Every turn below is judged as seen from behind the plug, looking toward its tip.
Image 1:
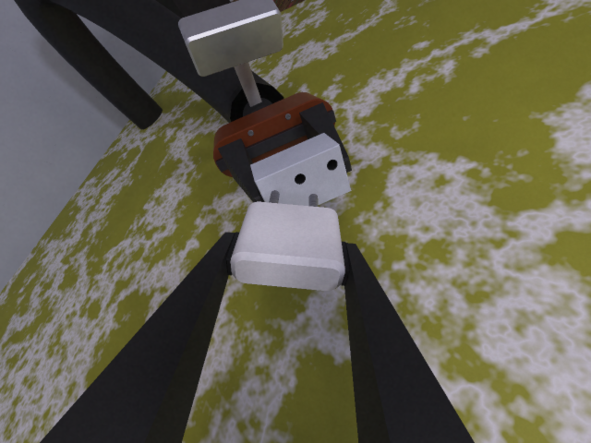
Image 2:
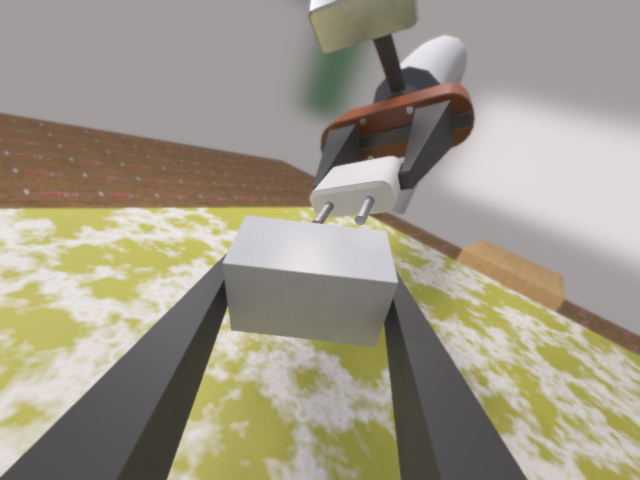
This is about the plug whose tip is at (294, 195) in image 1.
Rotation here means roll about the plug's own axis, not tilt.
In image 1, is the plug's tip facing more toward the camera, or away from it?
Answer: away
